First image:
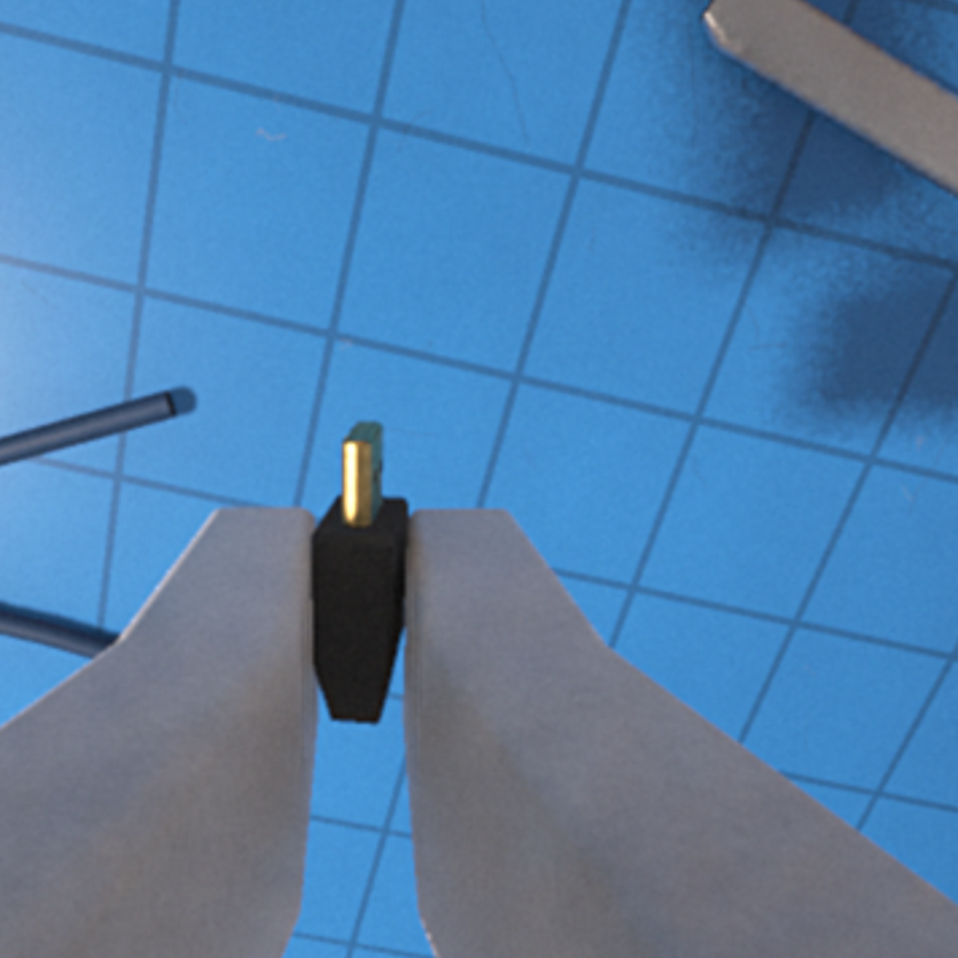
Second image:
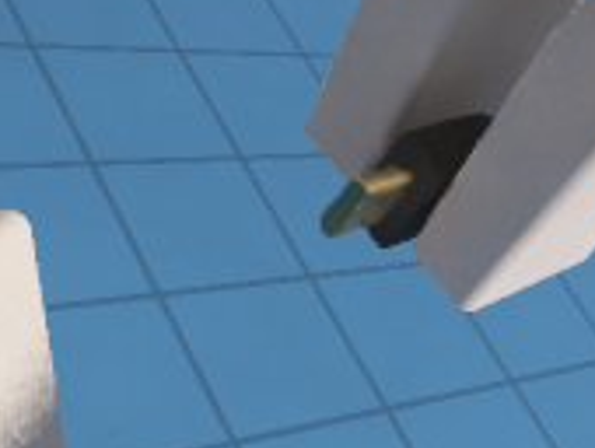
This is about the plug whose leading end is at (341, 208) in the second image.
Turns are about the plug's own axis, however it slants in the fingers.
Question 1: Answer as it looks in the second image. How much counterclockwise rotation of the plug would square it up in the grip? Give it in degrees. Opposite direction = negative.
9
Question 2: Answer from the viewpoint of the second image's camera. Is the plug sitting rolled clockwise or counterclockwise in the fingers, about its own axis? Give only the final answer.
clockwise
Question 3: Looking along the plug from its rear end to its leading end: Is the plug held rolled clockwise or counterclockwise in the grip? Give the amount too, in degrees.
counterclockwise, 9°
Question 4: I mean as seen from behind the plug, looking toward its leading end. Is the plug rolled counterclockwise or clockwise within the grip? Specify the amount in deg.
counterclockwise, 9°
